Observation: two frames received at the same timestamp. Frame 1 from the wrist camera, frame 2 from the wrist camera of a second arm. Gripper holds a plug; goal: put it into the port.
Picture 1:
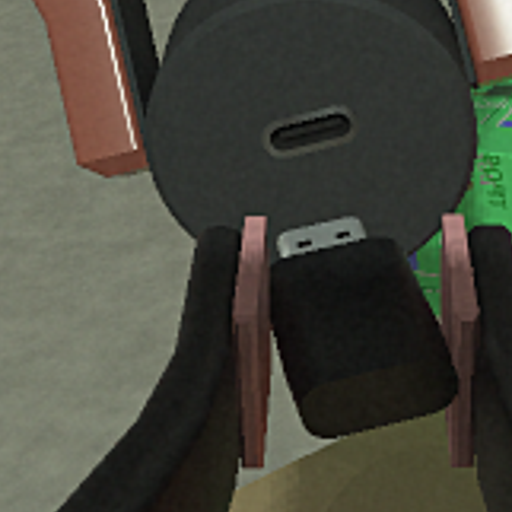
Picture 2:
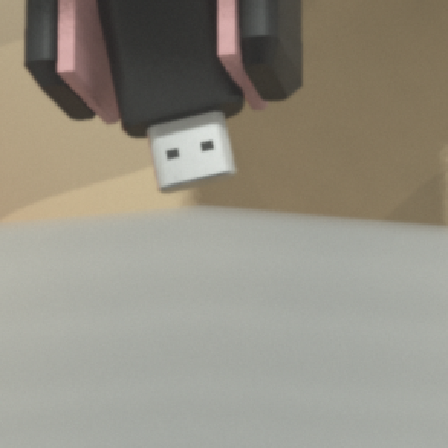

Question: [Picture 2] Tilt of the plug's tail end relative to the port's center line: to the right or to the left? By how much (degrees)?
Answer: 11° left
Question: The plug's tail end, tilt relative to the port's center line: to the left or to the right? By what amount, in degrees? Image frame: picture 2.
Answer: 11° left
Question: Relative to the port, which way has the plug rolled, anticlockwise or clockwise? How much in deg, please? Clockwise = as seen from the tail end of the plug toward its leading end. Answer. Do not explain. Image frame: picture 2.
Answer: 7° clockwise
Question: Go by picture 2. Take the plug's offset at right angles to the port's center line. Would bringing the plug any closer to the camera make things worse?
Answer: No
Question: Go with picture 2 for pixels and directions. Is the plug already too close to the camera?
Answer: No
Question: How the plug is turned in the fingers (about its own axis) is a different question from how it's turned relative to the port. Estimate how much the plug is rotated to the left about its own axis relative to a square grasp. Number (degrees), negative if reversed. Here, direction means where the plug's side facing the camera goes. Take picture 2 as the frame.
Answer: -8
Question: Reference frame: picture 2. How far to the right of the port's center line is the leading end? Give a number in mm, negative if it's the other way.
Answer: 0.1
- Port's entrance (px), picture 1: (310, 131)
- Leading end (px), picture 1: (319, 234)
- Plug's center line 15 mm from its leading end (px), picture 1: (350, 317)
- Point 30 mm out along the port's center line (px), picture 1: (301, 298)
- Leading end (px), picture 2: (197, 183)
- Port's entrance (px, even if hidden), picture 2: (197, 296)
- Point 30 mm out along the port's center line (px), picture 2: (197, 11)
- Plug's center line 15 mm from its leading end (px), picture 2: (169, 49)
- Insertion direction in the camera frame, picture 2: [0.00, 0.99, -0.17]
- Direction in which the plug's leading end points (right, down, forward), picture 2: [0.20, 0.97, -0.17]
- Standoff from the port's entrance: 13.0 mm
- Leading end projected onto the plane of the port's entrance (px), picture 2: (197, 306)
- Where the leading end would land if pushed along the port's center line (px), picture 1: (321, 168)
